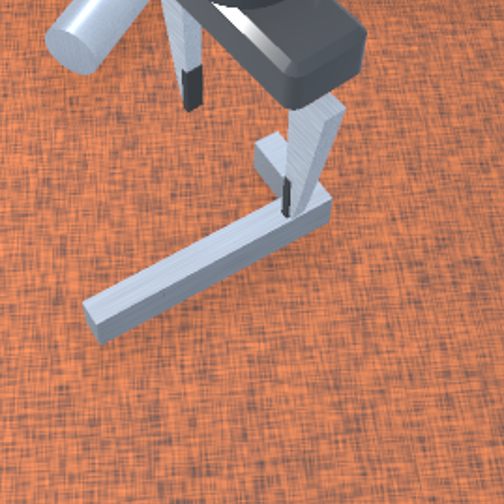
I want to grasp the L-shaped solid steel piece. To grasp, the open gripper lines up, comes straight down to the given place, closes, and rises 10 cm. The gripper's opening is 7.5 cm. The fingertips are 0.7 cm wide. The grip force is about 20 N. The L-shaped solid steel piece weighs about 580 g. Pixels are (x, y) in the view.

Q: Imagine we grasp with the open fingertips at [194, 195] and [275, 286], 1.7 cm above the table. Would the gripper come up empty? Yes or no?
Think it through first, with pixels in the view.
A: Way in: clear.
The fingers overlap it by 0.7 cm from their tips.
Width at the pads: 1.6 cm
Once gripped, the pads press on it about 5° from head-on.
Weight: about 580 g
Center of mass: [227, 241], 0.6 cm horizontally from the middle of where it's gripped
The pads can hold that.
Answer: No
